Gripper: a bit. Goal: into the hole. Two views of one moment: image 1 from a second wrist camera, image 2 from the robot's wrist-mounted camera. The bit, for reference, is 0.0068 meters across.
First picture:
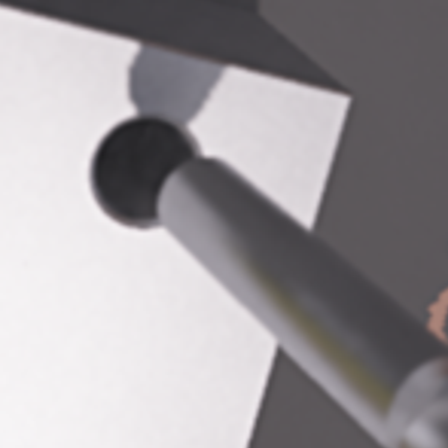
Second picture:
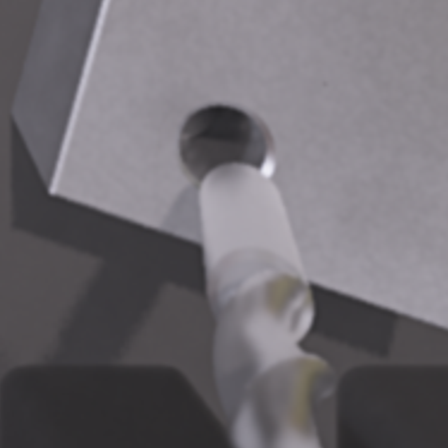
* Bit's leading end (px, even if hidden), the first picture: (196, 196)
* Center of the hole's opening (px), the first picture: (146, 171)
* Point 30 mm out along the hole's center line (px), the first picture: (254, 338)
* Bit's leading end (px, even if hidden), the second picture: (240, 201)
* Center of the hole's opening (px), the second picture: (224, 149)
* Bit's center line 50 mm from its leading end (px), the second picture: (281, 411)
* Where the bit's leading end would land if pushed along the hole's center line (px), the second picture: (208, 163)
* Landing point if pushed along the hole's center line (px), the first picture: (165, 152)
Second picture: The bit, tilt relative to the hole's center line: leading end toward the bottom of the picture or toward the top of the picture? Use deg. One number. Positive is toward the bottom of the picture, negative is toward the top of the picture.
6
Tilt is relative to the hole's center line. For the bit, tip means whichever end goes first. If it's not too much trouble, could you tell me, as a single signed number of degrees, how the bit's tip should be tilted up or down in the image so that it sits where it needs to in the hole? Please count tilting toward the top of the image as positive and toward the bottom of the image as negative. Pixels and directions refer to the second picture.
+6°
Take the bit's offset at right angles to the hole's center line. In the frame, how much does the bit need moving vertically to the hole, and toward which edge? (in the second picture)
1 mm, toward the top edge
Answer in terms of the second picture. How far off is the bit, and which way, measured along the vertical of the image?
1 mm toward the bottom
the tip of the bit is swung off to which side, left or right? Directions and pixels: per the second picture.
right
